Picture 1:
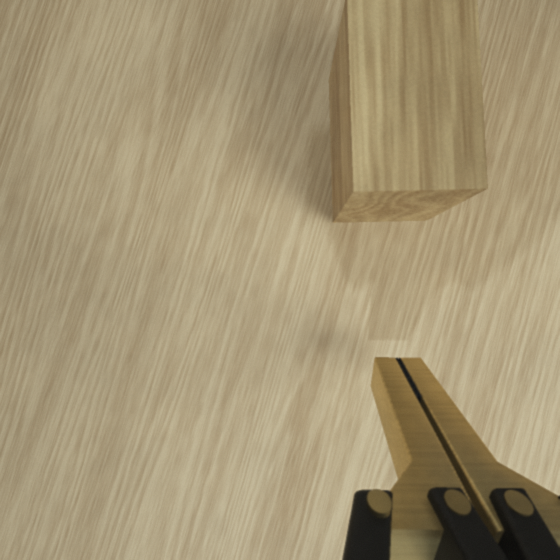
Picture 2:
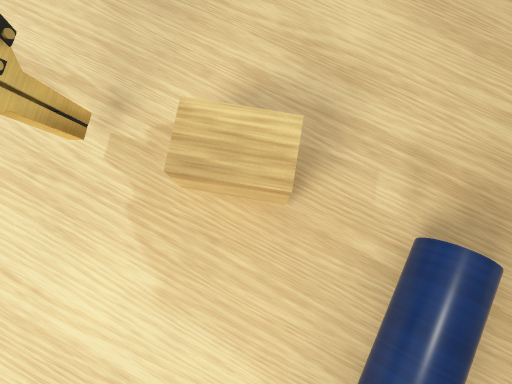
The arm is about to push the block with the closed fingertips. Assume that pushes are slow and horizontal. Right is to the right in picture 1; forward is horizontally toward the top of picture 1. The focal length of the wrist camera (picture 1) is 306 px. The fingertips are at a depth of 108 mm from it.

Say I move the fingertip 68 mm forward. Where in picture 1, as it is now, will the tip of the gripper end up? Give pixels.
[390, 184]

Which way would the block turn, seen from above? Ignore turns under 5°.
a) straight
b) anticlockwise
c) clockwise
a
